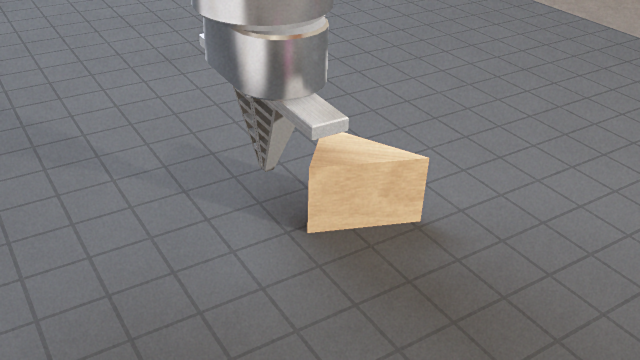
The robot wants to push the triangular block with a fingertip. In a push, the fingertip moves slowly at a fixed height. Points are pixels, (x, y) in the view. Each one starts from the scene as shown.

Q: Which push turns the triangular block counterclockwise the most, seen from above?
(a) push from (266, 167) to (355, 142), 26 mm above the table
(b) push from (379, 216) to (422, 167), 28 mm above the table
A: (b)

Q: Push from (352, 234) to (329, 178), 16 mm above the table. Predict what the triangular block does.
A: It slides, and turns clockwise by about 60° (seen from above).

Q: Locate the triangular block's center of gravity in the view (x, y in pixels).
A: (351, 182)

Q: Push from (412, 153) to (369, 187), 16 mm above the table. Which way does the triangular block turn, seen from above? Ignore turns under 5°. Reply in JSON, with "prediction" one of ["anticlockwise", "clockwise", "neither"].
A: {"prediction": "clockwise"}

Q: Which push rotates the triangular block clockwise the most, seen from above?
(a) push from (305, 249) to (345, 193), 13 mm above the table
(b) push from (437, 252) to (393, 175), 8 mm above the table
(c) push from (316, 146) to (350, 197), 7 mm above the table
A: (a)

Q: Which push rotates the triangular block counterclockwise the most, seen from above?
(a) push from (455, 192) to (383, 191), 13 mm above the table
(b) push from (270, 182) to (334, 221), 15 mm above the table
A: (b)

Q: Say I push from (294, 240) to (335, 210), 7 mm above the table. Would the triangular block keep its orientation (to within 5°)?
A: No.
